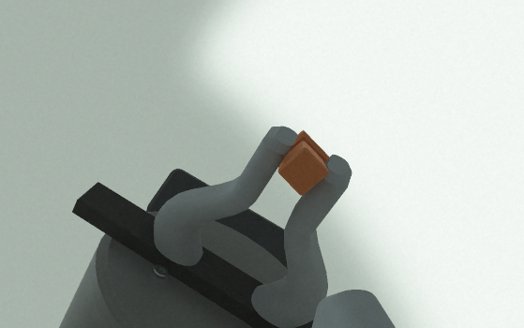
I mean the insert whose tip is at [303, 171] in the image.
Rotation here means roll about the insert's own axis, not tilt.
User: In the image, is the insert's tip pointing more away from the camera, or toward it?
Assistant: toward
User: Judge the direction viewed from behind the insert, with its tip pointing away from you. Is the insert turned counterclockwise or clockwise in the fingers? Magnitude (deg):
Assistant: 16° counterclockwise
